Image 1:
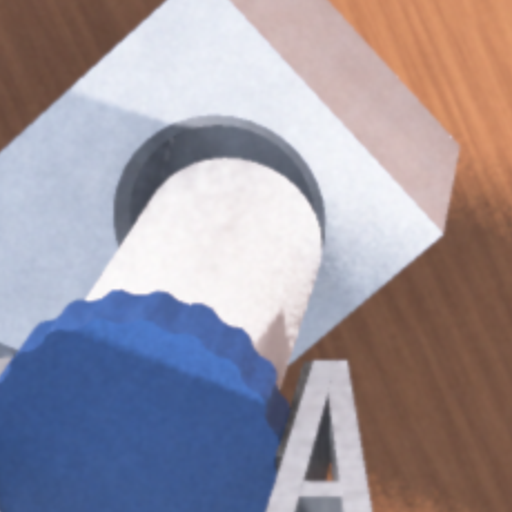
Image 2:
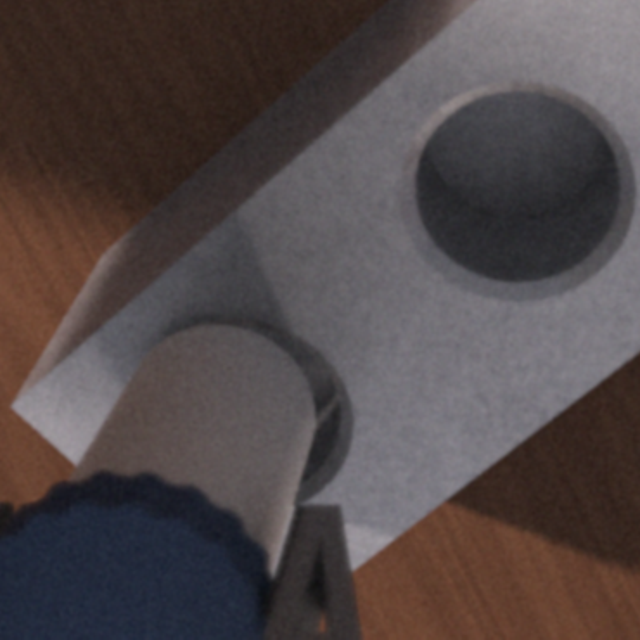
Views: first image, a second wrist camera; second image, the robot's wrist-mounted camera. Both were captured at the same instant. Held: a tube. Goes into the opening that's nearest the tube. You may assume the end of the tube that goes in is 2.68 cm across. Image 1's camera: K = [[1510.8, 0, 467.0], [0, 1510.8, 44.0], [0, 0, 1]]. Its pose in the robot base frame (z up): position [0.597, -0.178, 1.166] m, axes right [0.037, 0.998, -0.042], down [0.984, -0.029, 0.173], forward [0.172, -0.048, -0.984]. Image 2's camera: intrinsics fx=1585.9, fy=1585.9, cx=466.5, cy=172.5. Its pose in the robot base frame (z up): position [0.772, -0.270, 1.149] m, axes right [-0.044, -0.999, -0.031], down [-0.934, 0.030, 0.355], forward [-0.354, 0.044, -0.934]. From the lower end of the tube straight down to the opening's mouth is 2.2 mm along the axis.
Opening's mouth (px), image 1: [219, 219]
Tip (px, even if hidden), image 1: [232, 241]
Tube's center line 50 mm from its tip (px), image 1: [152, 409]
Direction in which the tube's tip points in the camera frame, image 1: [0.04, -0.27, 0.96]
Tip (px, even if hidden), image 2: [222, 410]
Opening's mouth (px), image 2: [242, 419]
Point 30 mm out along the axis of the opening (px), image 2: [203, 538]
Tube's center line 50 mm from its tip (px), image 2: [139, 594]
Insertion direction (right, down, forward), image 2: [0.03, -0.36, 0.93]
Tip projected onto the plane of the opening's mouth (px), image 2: [224, 403]
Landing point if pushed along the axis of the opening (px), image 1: [235, 237]
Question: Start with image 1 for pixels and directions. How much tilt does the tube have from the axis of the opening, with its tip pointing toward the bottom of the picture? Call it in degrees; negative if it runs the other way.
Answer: -5
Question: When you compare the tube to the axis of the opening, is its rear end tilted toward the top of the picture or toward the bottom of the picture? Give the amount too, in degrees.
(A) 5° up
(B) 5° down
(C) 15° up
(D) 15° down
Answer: B
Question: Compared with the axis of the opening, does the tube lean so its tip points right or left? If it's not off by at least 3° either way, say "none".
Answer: none
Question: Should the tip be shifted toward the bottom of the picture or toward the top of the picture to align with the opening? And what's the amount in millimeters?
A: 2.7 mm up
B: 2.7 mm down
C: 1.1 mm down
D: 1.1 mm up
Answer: A
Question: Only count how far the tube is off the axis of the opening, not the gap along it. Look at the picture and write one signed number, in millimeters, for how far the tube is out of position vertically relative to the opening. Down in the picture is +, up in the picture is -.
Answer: +2.7 mm
